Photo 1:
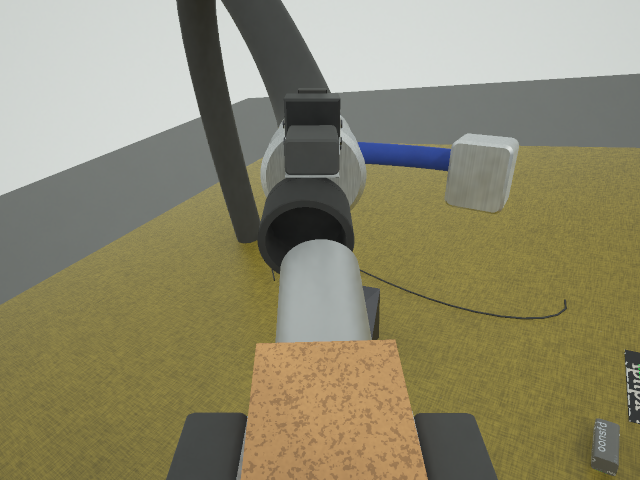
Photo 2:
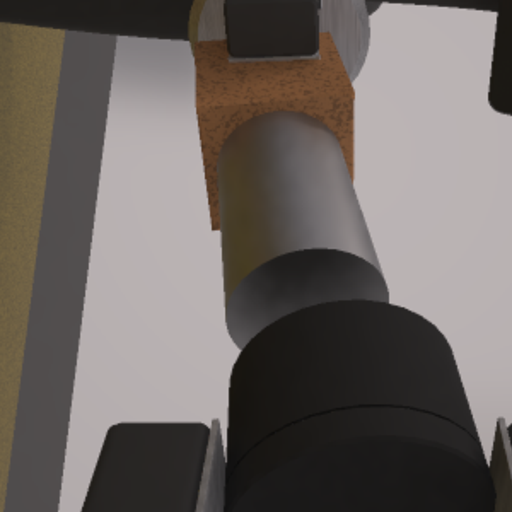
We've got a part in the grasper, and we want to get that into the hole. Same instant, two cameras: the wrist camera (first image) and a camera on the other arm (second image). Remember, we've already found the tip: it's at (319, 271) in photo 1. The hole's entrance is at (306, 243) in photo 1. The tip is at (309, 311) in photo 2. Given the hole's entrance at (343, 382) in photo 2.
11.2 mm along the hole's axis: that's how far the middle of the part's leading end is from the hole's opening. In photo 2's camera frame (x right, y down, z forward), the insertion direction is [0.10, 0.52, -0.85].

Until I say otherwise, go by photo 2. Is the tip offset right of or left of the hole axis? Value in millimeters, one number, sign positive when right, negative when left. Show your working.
Tip at (309, 311), hole at (343, 382)
Gap along the axis ≈ 11.2 mm
Pushed straight in, it lands at (313, 362)
Its miss has a component of 27.8 px left
Scale that way ≈ 6.28 px/mm
Offset = 27.8 / 6.28 = 4.4 mm
Final answer: -4.4
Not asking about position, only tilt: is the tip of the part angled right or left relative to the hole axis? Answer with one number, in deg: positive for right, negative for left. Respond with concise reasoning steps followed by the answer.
Tip at (309, 311)
50 mm back along its center line: (278, 154)
If it were straight, that would be at (295, 157)
The difference has a component of 16.5 px left
At about 4.34 px/mm, that's 16.5 / 4.34 = 3.8 mm
Its back end leans asin(3.8 / 50) = 4° that way, so its tip points right
Final answer: +4
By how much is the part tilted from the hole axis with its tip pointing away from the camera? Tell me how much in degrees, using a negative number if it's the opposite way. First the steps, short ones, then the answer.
Tip at (309, 311)
50 mm back along its center line: (278, 154)
If it were straight, that would be at (295, 157)
The difference has a component of 5.6 px closer to the camera
At about 3.68 px/mm, that's 5.6 / 3.68 = 1.5 mm
Its back end leans asin(1.5 / 50) = 2° that way, so its tip points farther from the camera
Final answer: +2
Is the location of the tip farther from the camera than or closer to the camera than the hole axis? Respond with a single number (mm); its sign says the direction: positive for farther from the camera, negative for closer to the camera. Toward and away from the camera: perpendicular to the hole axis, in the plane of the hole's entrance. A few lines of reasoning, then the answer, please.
Photo 2: tip at (309, 311), hole at (343, 382)
Photo 1: tip at (319, 271), hole at (306, 243)
Let g be the gap along the axis, d the offset away from photo 2's camera, and s the offset to the right in photo 2
s ≈ -4.4 mm
In photo 2 it looks 12.1 mm out along the axis: 0.77 g - 0.64 d - 0.02 s = 12.1
In photo 1 it looks 5.3 mm across the axis (right is positive): -1.0 d + 0.01 s = 5.3
Solving: g = 11.2 mm, d = -5.3 mm
Final answer: -5.3
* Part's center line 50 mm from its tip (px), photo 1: (326, 396)
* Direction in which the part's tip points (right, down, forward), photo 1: [-0.03, -0.59, 0.81]
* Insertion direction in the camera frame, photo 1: [-0.01, -0.53, 0.85]
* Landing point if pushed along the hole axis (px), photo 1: (319, 253)
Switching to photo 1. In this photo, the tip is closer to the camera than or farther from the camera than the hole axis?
Farther
